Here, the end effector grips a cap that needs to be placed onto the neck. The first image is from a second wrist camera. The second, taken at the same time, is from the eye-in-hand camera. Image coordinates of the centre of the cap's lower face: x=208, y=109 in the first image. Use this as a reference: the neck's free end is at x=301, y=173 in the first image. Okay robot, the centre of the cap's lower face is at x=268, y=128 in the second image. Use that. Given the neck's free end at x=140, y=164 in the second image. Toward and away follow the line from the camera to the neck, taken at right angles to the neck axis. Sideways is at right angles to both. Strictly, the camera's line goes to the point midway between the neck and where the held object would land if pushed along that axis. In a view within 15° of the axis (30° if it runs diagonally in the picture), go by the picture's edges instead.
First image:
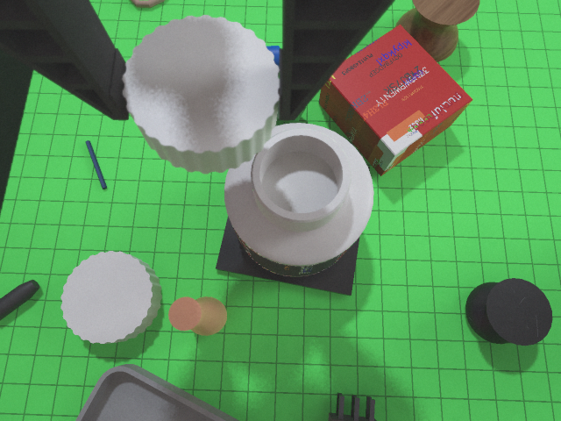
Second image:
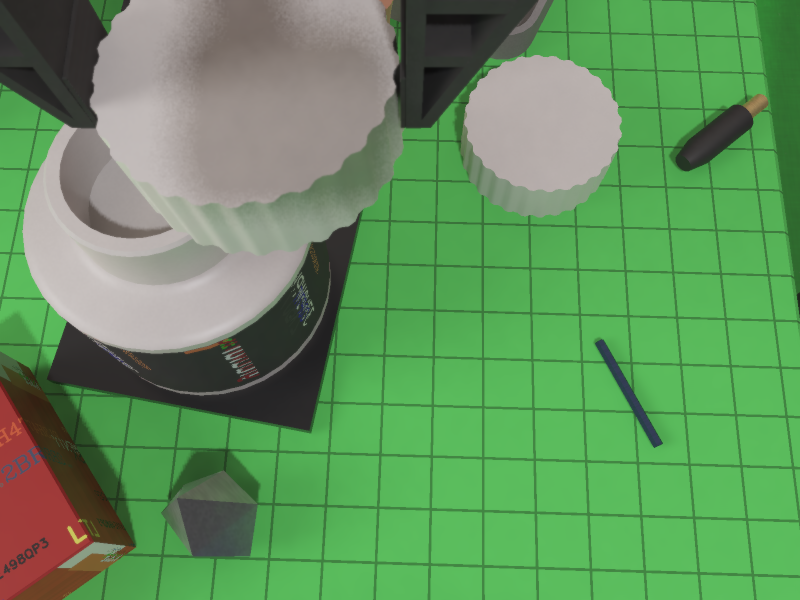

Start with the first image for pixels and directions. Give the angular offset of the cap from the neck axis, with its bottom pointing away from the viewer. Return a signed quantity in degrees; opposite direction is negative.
1
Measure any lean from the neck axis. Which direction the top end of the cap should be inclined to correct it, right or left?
It should be inclined to the left.
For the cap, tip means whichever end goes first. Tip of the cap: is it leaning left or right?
Left.
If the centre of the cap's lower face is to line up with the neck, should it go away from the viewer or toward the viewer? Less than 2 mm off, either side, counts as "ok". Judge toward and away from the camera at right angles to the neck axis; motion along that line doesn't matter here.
toward
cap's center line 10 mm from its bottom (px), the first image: x=205, y=94
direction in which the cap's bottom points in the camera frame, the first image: [-0.07, 0.26, 0.96]
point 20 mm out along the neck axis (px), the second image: x=109, y=116
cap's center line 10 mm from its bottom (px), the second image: x=255, y=96
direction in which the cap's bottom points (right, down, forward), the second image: [0.07, 0.33, 0.94]
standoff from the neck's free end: 34.1 mm
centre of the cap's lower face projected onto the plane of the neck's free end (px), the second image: x=293, y=211
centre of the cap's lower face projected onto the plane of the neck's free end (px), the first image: x=221, y=148
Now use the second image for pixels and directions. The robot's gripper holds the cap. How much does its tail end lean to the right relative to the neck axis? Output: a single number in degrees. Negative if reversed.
-3
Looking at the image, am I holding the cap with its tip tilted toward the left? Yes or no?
No
